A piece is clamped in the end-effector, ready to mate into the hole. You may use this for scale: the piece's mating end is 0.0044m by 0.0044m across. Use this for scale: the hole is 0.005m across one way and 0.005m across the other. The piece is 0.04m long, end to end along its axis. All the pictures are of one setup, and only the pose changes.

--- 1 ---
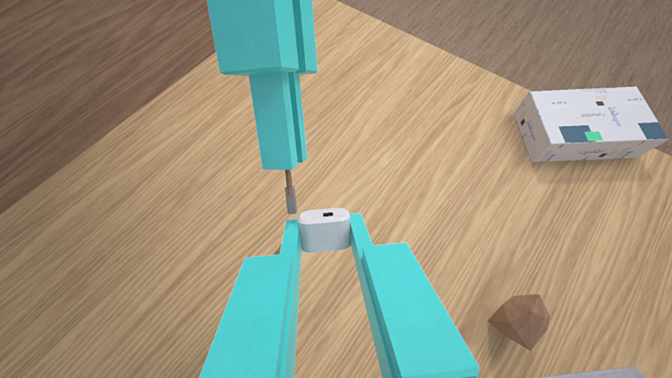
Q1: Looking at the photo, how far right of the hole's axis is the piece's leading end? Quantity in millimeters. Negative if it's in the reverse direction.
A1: -16.7
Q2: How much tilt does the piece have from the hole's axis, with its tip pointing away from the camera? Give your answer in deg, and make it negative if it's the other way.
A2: -4
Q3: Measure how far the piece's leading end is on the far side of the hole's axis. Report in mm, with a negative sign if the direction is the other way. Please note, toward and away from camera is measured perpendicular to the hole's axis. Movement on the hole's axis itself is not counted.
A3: 4.7
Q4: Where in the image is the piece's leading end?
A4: (292, 212)
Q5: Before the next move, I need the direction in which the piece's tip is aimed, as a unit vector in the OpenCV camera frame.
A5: [0.07, 0.97, 0.25]
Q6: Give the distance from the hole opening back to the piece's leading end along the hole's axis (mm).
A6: 0.9

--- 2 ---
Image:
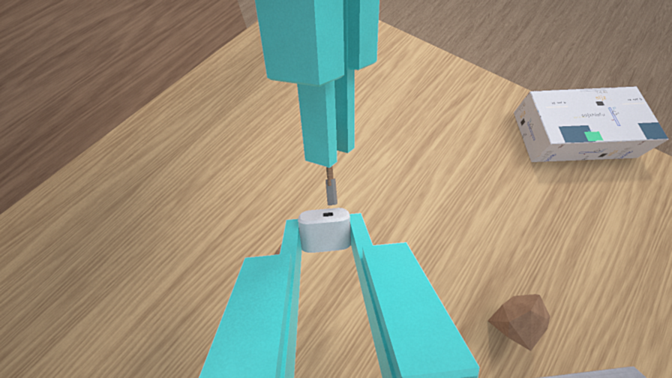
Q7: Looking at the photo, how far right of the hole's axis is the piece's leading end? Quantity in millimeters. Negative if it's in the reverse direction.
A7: 2.6
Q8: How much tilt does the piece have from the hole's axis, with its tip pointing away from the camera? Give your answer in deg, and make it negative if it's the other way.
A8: -13
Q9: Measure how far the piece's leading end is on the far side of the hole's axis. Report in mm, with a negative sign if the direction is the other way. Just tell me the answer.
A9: 7.1
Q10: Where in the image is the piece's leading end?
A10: (332, 204)
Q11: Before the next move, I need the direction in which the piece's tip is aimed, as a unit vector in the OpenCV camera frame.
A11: [0.08, 0.99, 0.10]
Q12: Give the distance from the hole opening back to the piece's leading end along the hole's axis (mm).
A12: 2.0

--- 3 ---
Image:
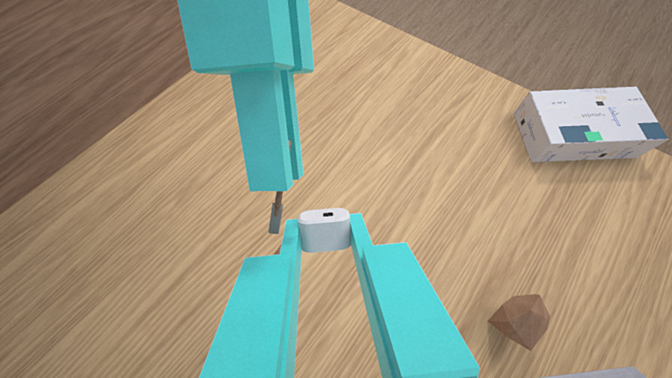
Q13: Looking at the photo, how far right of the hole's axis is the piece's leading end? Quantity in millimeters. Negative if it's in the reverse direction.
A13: -24.8
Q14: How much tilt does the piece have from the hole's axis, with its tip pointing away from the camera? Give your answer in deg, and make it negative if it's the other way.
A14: 13
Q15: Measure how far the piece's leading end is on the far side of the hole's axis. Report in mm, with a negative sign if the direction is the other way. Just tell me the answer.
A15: -12.6
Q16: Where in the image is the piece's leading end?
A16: (273, 230)
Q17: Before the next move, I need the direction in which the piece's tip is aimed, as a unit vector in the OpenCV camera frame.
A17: [-0.22, 0.86, 0.47]
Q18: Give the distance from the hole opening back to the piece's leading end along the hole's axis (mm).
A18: 1.0

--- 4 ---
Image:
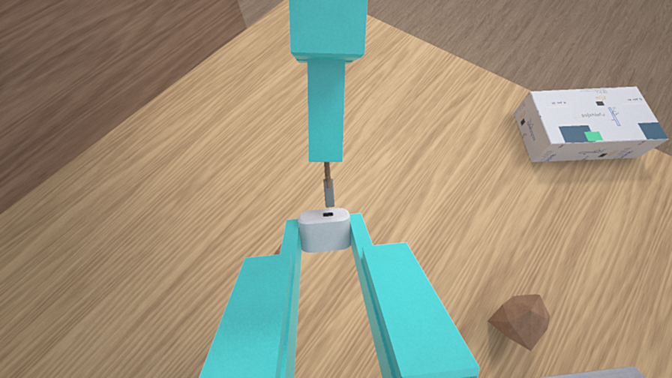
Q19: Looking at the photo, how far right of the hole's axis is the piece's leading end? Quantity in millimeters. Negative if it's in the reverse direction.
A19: 1.2
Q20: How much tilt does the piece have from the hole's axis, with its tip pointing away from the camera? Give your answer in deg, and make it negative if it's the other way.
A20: 0
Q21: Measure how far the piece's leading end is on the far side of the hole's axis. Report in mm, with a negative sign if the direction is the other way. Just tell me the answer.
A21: -0.2
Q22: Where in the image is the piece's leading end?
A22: (330, 205)
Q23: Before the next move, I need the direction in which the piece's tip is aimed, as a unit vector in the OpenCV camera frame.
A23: [0.07, 0.95, 0.31]
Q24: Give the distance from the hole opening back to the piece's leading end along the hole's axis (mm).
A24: 4.4

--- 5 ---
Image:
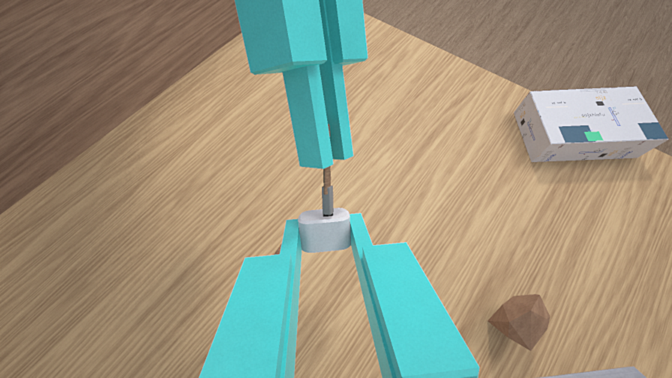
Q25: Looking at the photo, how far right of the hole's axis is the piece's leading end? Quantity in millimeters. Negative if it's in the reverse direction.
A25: 0.1
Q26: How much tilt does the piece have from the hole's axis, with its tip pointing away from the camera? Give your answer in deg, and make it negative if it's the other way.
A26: -4
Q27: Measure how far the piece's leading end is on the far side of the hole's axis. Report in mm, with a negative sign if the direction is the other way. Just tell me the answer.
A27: -3.3
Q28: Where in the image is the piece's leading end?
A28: (328, 213)
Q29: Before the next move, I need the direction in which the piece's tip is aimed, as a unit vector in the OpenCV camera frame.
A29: [0.02, 0.97, 0.25]
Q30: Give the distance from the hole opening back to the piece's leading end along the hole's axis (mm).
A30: 2.2

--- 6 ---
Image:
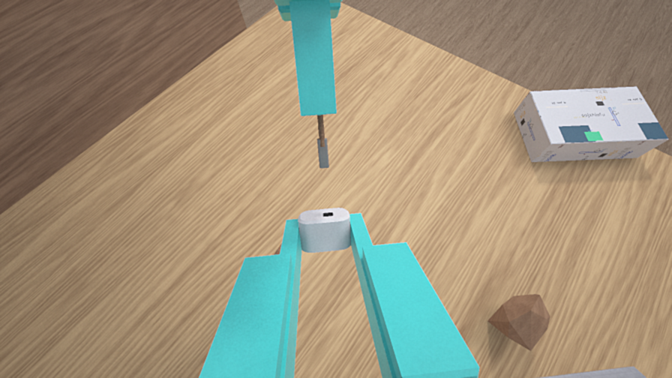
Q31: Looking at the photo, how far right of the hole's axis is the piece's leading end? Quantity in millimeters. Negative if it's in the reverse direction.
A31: 0.0
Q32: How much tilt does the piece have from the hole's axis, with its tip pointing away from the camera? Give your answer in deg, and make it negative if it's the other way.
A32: 0
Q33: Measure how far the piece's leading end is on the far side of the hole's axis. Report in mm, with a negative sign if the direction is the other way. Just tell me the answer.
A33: 0.0
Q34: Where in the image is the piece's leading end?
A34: (324, 167)
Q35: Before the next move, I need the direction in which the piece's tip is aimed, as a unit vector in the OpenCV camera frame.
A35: [0.07, 0.95, 0.32]
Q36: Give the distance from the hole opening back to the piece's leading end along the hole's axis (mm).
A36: 23.2

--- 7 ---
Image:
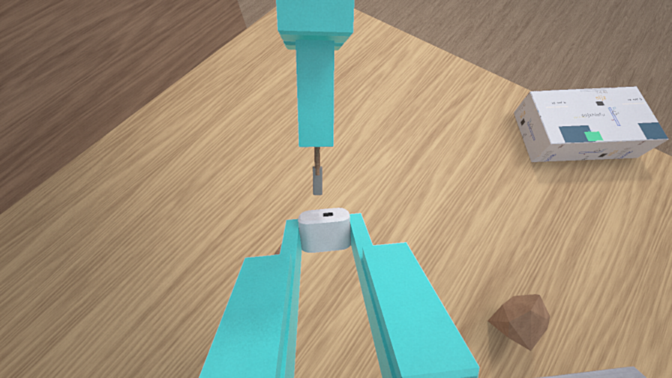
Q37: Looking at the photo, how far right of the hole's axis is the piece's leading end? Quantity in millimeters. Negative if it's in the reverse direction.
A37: -4.0
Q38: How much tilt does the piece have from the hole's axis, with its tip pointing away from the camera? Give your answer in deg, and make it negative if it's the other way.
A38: 1
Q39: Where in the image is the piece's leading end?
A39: (317, 193)
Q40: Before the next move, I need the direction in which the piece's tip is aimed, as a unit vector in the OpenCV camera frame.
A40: [-0.01, 0.95, 0.32]
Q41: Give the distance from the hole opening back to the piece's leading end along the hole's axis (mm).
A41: 10.8

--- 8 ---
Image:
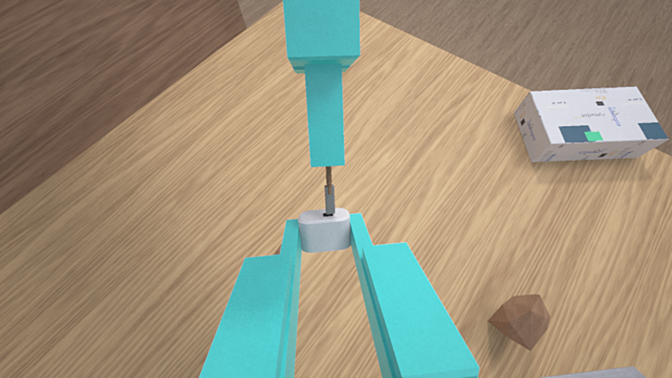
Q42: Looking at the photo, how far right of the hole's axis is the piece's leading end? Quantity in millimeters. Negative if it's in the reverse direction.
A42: 1.2
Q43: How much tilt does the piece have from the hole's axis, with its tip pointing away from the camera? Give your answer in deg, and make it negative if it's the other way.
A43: -3
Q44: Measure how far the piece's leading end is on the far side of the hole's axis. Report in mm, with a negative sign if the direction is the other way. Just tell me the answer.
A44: -2.5
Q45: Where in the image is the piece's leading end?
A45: (330, 212)
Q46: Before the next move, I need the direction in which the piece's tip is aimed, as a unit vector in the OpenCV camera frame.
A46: [0.04, 0.96, 0.27]
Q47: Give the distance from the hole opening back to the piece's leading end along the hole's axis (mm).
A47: 2.0
